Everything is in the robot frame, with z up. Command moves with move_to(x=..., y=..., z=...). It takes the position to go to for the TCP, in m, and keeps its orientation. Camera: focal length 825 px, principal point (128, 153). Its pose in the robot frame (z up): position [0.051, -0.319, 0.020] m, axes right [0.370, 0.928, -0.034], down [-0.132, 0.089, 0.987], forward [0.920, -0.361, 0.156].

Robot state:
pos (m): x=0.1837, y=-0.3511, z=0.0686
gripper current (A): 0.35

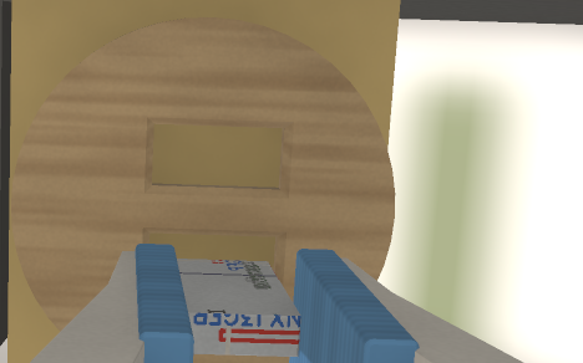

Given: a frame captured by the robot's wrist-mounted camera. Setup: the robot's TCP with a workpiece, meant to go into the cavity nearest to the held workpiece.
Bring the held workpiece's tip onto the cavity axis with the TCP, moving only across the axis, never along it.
move_to(x=0.1835, y=-0.3515, z=0.0671)
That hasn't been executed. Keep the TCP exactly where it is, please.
move_to(x=0.1837, y=-0.3511, z=0.0686)
